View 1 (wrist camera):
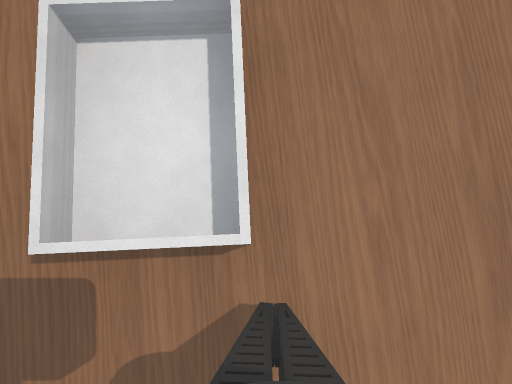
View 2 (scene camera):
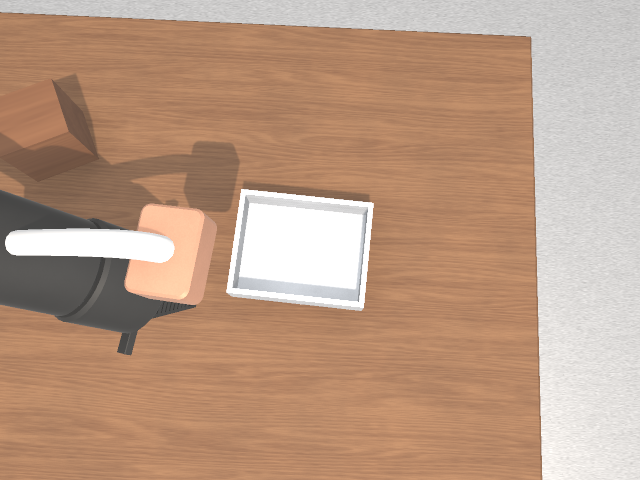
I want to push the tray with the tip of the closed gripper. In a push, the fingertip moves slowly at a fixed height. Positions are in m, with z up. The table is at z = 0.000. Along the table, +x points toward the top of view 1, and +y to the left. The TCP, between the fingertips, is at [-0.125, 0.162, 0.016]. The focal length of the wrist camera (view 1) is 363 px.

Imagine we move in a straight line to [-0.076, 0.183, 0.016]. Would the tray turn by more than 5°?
Yes.

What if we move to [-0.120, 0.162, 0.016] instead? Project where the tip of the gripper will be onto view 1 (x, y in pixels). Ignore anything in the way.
[272, 293]

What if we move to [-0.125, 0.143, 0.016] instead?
[320, 306]
